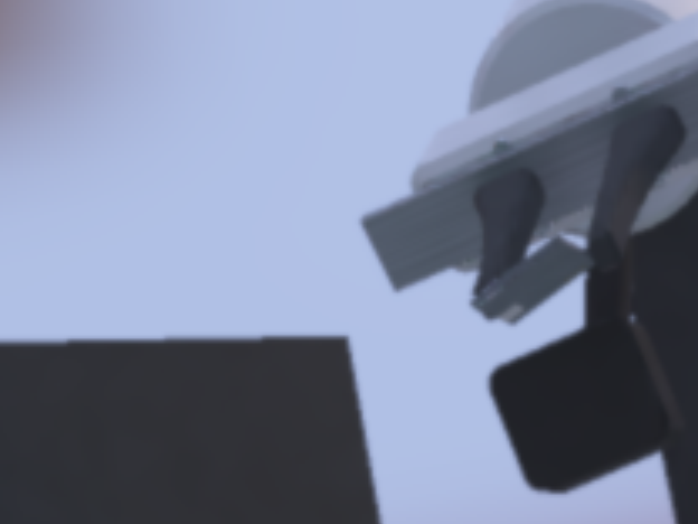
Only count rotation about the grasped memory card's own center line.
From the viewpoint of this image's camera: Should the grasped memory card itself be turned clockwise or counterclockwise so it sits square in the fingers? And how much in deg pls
13 degrees clockwise
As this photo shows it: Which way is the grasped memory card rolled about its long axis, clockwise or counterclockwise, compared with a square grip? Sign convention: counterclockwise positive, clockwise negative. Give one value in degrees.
+13
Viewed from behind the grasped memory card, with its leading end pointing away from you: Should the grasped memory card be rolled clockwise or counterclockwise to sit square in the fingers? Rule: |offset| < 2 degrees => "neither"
counterclockwise
